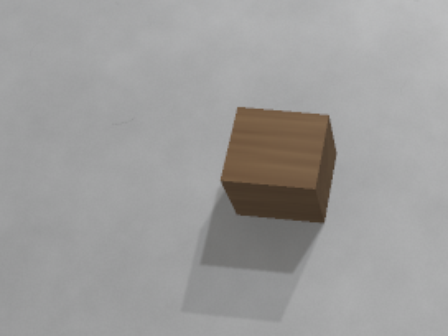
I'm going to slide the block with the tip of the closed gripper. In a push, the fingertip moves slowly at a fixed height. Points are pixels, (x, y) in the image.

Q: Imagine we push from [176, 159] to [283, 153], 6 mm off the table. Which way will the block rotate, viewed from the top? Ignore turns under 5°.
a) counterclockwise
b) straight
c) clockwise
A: c
